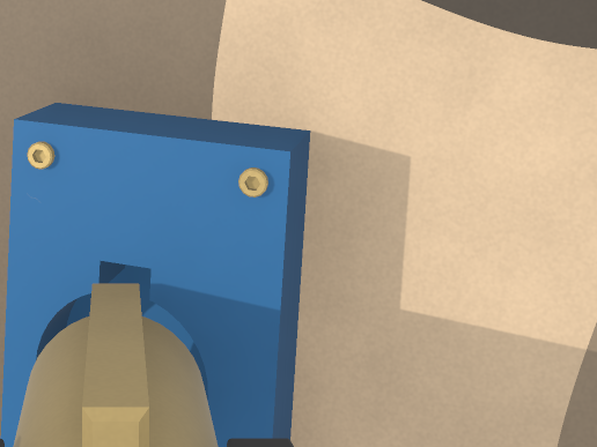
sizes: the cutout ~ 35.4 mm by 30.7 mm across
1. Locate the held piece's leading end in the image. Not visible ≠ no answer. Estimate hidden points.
x=115, y=399
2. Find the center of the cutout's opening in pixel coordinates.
x=119, y=380
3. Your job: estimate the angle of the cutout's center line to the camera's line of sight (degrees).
29.1
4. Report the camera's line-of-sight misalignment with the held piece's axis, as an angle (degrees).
19.3
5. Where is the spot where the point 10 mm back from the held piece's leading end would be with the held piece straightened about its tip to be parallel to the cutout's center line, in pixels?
x=94, y=424
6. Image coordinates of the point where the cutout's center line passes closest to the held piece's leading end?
x=110, y=391
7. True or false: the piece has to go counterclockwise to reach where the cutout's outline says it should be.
False.
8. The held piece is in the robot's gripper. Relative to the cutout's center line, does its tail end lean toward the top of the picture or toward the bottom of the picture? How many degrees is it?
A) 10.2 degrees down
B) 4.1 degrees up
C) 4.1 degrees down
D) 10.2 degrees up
B
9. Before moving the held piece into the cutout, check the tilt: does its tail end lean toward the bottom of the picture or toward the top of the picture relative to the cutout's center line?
Up
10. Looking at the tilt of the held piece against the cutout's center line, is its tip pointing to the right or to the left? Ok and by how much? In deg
19.0 degrees left
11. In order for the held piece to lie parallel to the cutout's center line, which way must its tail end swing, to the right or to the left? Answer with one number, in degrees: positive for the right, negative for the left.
-19.0
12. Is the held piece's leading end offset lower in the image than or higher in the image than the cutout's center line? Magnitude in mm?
1.2 mm lower
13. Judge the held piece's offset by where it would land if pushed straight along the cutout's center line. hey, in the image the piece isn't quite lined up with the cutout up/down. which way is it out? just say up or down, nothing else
down
